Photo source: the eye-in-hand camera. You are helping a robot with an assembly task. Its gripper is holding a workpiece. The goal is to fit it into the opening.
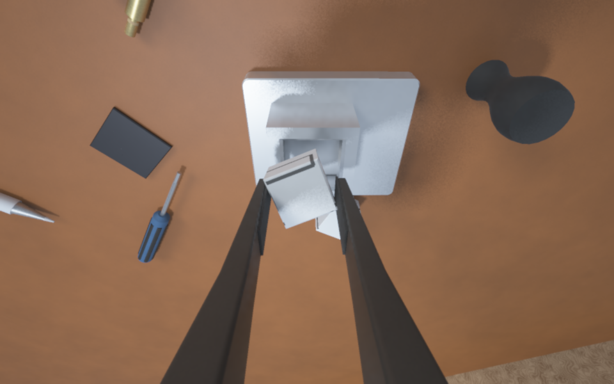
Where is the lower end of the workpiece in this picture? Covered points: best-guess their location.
x=301, y=180
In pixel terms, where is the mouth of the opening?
x=312, y=166
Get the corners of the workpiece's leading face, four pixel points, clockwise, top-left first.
x=270, y=167, x=314, y=149, x=331, y=192, x=288, y=208
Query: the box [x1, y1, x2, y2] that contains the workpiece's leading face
[270, 149, 331, 208]
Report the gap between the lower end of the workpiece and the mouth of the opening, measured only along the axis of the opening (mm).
10.8 mm
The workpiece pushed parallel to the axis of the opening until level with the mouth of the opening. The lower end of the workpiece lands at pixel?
x=301, y=168
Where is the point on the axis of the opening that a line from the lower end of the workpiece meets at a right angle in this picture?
x=312, y=178
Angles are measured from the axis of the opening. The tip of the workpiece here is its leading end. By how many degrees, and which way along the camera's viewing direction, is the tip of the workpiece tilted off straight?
21° away from the camera
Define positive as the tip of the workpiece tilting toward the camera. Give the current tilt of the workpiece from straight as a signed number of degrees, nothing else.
-21
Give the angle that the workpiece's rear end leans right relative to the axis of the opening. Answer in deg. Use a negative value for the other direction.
1
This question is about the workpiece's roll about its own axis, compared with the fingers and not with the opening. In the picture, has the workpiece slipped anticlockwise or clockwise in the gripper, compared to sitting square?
anticlockwise
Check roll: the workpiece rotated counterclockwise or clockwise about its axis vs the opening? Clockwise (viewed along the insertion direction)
counterclockwise
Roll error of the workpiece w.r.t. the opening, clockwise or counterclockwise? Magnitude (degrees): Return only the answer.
counterclockwise, 22 degrees
